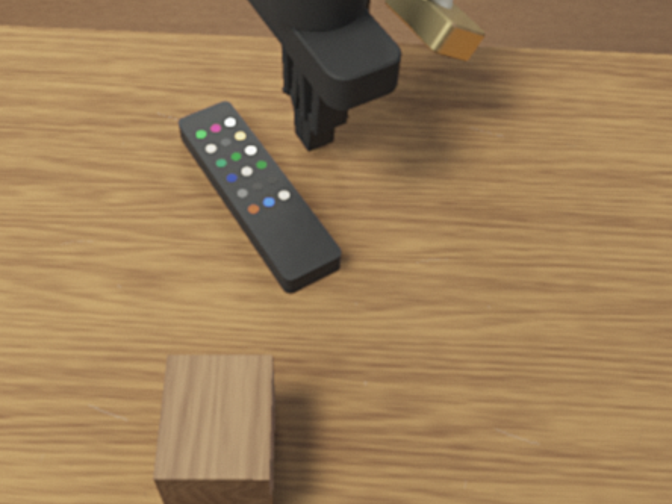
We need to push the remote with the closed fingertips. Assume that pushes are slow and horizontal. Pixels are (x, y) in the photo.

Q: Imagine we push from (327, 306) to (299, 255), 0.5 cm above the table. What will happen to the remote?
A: It slides along with almost no turn.
